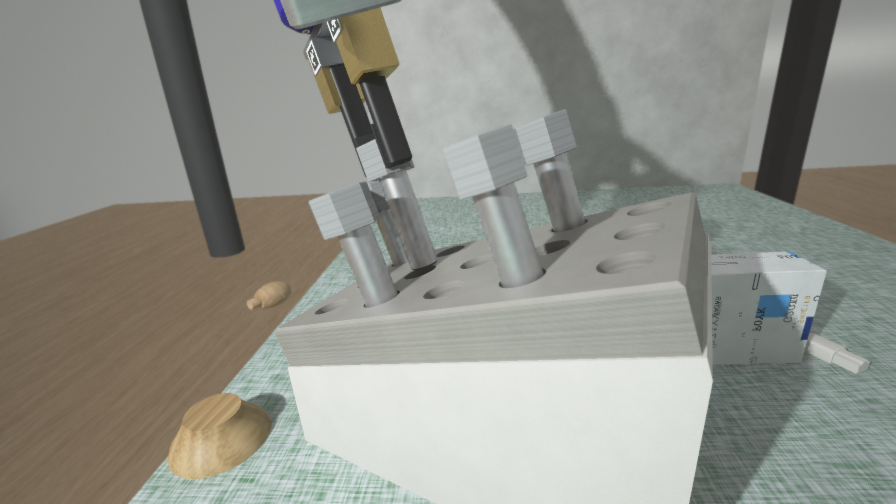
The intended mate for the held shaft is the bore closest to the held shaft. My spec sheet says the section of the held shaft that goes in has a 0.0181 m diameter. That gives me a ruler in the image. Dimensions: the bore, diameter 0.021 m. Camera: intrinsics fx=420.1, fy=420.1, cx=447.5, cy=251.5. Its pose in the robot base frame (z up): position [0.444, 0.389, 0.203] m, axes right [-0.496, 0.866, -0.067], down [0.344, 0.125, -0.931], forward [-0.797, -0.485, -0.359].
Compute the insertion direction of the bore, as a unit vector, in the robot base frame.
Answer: [0.00, 0.31, -0.95]
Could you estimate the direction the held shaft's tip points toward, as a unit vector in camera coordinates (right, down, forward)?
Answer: [0.32, 0.93, 0.16]
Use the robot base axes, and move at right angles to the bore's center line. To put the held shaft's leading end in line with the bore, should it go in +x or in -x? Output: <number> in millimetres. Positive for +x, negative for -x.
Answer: 10.3
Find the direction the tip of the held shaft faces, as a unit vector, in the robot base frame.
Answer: [0.03, 0.32, -0.95]
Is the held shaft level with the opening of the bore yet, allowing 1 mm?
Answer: Yes
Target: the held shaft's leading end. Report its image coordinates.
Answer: [424, 266]
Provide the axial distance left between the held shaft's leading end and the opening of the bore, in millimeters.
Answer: 0.4 mm
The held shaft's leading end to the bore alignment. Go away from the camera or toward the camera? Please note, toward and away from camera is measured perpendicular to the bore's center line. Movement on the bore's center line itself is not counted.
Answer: Toward
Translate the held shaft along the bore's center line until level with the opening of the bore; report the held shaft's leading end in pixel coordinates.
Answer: [425, 266]
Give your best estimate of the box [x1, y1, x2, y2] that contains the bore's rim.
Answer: [403, 265, 436, 279]
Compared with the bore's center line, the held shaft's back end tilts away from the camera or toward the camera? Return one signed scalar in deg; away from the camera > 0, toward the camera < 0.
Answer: 2
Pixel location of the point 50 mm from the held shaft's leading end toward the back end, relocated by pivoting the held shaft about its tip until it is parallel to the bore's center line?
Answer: [396, 191]
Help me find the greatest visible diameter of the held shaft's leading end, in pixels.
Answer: 24 px
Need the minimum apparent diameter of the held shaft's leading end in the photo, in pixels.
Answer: 4 px
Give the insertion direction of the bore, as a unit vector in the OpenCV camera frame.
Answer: [0.33, 0.92, 0.19]
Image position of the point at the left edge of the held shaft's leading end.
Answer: [413, 270]
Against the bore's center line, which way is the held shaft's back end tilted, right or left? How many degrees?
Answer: Right, 1 degree
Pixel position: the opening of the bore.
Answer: [420, 272]
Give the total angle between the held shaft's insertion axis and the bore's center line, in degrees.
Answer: 2 degrees
